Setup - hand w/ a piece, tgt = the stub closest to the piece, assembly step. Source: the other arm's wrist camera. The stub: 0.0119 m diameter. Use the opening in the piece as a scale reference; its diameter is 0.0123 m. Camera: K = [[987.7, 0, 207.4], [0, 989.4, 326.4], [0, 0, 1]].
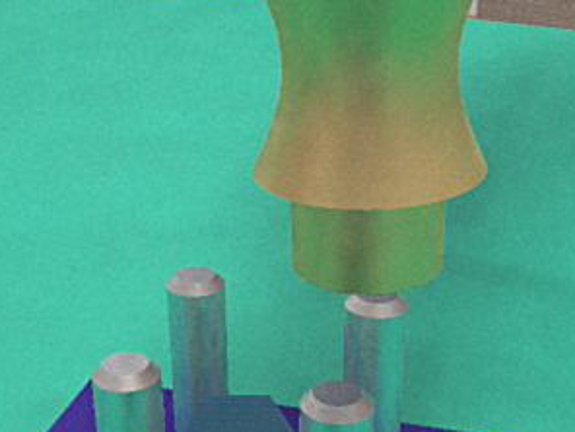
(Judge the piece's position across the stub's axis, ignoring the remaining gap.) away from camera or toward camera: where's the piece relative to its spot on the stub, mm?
away from camera, 1.5 mm

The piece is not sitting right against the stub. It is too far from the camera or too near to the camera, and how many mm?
Too far from the camera, by 1.5 mm.

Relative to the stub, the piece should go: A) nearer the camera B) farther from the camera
A

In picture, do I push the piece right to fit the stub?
No

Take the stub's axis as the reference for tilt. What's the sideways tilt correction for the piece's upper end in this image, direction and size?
Right, 1.6°

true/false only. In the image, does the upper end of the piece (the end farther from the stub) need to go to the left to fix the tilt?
false
